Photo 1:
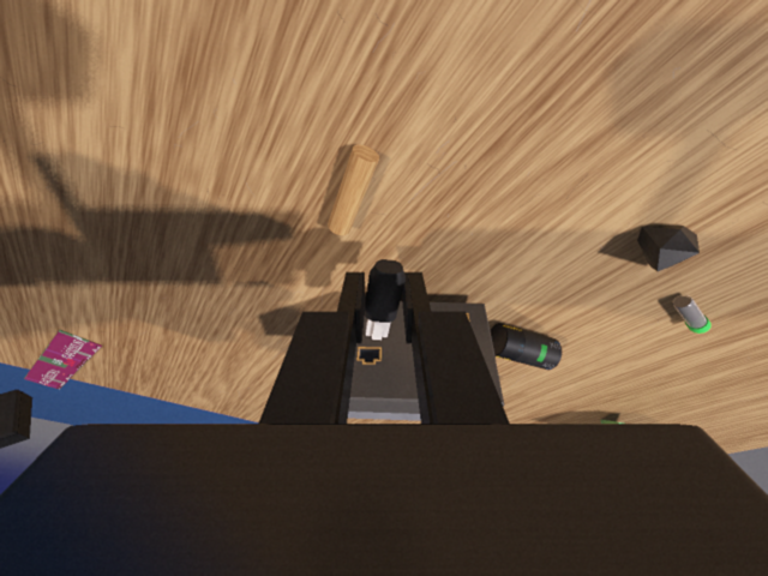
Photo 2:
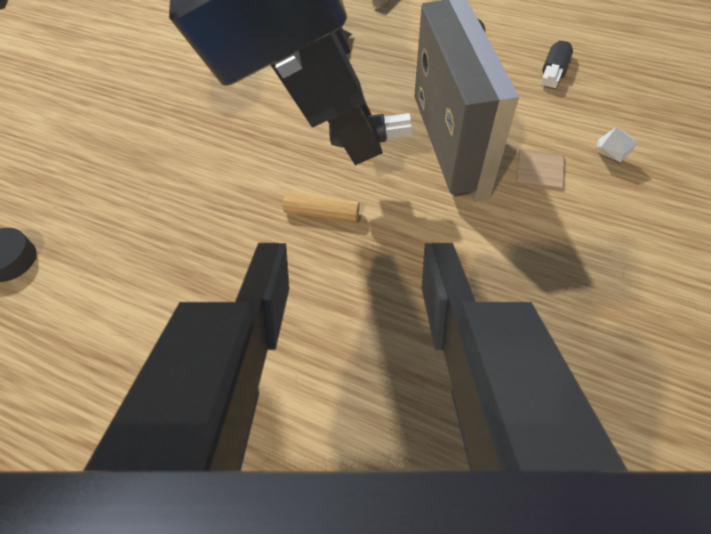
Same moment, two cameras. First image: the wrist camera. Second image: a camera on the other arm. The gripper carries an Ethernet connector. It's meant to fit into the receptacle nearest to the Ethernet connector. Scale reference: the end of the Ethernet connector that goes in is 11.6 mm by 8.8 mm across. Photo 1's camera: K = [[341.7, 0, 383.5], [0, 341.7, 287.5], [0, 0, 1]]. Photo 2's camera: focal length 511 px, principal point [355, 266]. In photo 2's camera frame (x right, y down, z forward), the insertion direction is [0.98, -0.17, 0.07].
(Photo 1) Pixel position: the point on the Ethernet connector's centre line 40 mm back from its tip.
[386, 278]
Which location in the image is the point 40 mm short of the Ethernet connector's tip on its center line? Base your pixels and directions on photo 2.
[342, 133]
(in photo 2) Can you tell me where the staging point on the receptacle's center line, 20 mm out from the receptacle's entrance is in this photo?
[415, 127]
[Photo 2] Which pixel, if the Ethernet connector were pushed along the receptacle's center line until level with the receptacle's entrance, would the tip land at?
[447, 118]
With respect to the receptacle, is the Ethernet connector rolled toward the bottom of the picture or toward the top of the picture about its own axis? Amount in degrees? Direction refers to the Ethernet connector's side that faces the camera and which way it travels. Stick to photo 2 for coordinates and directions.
up, 2°
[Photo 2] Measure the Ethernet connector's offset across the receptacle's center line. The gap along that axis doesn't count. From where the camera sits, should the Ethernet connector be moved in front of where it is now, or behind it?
in front
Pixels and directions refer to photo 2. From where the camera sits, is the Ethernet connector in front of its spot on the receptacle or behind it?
behind
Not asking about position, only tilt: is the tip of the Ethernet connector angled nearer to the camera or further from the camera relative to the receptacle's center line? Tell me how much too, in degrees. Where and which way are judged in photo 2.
nearer, 10°
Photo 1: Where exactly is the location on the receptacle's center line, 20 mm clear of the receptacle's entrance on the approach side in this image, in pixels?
[368, 335]
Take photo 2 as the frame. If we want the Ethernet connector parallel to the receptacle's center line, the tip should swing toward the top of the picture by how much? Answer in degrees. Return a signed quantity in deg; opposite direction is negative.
1
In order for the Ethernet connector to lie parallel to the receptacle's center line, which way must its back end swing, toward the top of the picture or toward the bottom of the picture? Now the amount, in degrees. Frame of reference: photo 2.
down, 1°
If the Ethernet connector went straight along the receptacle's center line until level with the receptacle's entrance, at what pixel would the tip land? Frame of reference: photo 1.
[377, 351]
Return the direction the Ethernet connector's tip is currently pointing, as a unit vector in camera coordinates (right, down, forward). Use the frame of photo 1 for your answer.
[-0.14, 0.72, 0.68]
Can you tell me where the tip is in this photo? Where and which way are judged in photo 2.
[410, 124]
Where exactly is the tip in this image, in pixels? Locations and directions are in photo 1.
[376, 331]
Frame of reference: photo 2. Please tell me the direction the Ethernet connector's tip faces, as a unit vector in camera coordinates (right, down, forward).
[0.99, -0.11, -0.09]
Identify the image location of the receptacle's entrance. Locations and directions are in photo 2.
[449, 122]
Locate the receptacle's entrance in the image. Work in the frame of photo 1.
[369, 353]
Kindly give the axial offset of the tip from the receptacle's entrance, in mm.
22 mm
